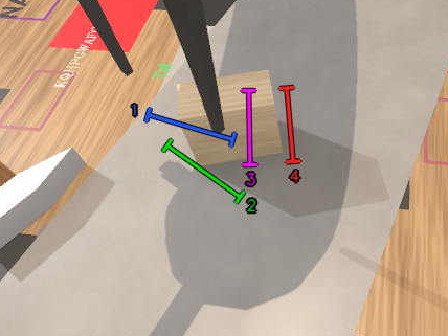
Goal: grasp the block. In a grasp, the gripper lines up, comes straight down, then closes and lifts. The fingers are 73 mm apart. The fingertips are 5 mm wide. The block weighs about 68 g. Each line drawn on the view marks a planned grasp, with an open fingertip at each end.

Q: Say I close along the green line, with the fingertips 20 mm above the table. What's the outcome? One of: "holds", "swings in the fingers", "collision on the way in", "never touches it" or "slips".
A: never touches it
